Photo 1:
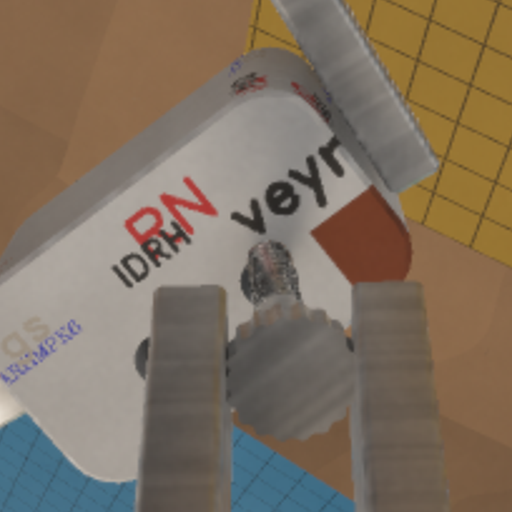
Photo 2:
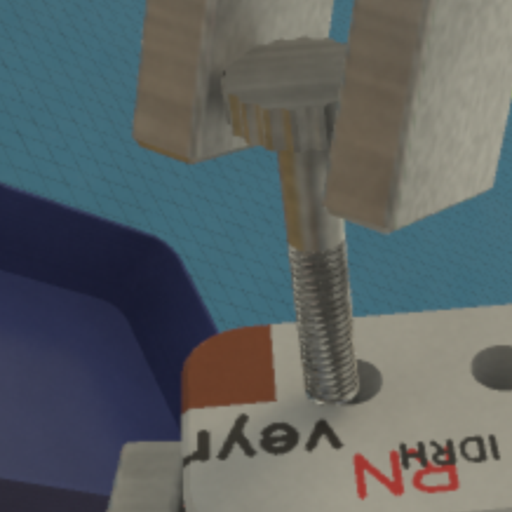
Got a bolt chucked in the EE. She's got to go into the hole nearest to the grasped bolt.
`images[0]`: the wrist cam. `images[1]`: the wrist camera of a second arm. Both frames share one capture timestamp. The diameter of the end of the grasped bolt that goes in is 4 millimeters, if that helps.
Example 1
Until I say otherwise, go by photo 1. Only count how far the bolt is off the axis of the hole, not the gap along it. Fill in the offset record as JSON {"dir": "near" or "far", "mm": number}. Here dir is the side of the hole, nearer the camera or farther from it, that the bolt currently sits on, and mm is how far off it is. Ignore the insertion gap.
{"dir": "near", "mm": 2.2}

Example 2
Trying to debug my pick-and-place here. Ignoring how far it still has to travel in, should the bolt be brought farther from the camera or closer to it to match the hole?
Farther

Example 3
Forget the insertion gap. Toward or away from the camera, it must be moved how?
Away from the camera

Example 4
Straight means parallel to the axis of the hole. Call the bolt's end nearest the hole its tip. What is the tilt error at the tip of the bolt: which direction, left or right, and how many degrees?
Left, 4°

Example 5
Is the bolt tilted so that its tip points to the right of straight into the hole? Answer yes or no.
no

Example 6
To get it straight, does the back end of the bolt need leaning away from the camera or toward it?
Toward the camera

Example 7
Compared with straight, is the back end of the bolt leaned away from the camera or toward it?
Away from the camera
